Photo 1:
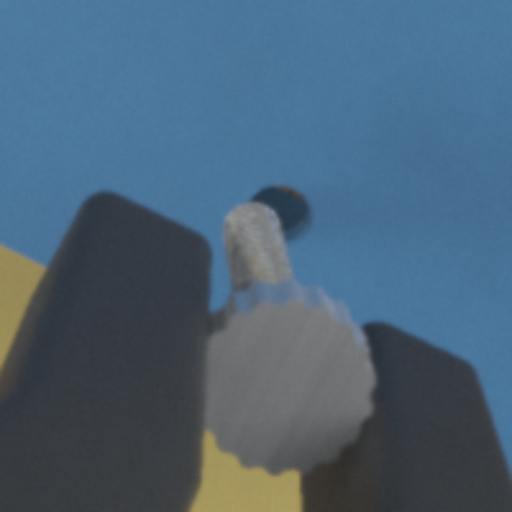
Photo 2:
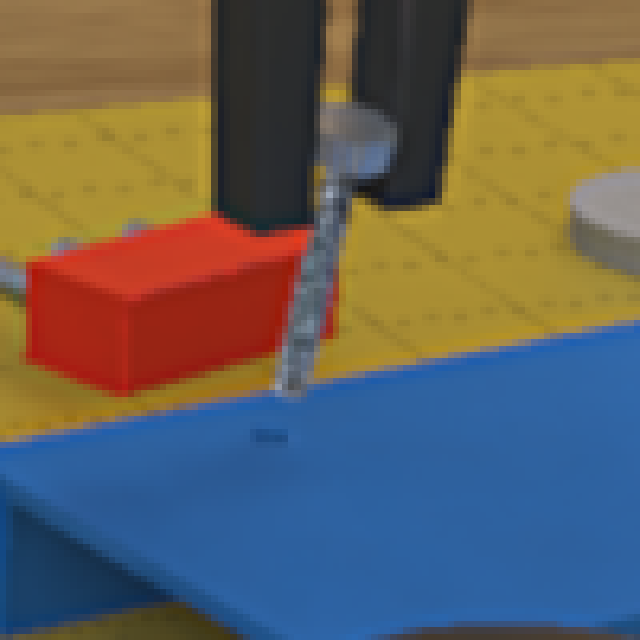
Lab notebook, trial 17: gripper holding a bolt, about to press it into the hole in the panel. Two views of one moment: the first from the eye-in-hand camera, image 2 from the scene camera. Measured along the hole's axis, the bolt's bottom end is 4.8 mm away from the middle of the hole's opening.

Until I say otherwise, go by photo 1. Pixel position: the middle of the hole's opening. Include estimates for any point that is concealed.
(277, 216)
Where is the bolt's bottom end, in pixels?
(251, 229)
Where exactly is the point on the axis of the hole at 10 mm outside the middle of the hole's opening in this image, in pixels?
(276, 283)
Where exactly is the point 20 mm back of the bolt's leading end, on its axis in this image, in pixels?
(269, 314)
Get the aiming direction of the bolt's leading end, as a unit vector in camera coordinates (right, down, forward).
[-0.07, -0.12, 0.99]
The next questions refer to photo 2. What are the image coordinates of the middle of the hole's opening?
(269, 434)
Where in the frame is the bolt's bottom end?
(290, 391)
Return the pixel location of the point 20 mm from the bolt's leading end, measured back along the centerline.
(327, 232)
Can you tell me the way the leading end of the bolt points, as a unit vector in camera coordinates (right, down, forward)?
[-0.24, 0.85, 0.46]
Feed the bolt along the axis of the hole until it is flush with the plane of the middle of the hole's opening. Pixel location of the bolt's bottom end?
(288, 432)
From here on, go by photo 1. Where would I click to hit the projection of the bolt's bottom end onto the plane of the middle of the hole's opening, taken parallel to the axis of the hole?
(252, 198)
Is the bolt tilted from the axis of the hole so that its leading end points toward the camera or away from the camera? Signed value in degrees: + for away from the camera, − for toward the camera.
12
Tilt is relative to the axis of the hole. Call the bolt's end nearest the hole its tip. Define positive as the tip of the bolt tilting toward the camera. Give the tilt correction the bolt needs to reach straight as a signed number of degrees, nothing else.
12
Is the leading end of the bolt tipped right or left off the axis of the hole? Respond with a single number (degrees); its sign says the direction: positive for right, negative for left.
-4
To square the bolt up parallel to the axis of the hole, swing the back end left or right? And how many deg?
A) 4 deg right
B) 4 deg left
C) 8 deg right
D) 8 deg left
B
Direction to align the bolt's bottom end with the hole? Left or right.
Right
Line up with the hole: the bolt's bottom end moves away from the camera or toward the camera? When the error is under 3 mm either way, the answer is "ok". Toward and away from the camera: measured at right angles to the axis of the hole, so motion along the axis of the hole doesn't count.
ok
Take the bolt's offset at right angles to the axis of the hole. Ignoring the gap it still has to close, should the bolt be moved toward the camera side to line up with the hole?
No
